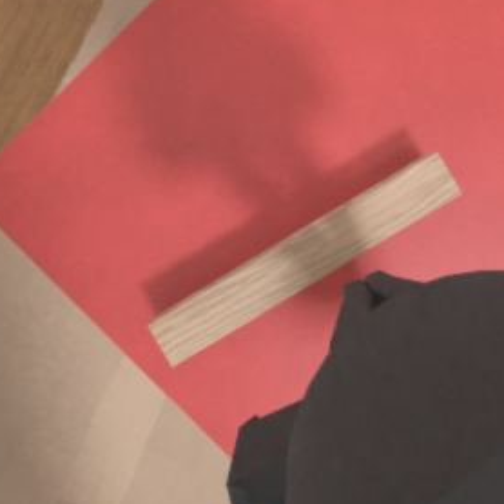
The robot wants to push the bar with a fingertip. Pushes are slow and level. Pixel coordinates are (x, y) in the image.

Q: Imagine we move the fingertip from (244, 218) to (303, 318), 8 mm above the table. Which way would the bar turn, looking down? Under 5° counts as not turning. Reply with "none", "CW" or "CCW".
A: CCW
